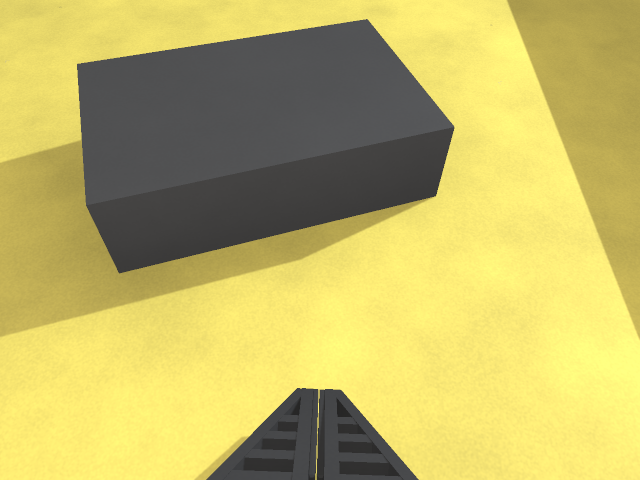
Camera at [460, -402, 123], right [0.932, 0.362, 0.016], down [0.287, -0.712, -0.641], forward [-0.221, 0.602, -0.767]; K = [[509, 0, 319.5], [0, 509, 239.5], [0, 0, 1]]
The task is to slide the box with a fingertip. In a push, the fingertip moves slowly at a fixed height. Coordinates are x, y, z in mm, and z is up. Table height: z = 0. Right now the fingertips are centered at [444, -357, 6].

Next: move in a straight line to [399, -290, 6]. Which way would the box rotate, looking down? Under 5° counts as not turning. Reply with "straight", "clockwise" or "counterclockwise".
straight

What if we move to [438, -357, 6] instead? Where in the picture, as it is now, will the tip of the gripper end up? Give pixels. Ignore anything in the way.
[295, 393]
